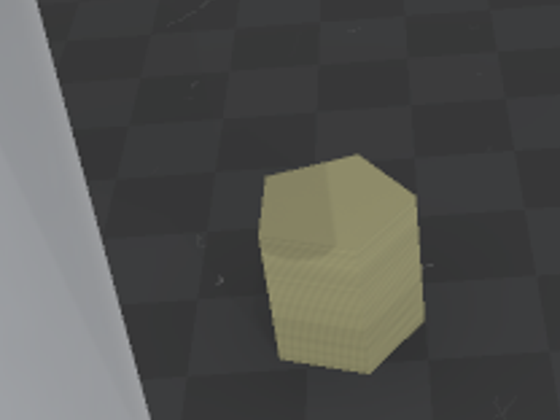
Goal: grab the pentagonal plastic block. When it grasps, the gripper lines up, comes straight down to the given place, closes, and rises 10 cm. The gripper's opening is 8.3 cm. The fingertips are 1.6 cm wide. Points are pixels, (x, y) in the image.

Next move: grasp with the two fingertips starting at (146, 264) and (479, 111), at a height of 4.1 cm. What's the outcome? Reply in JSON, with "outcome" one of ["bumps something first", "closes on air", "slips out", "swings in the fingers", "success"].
{"outcome": "closes on air"}
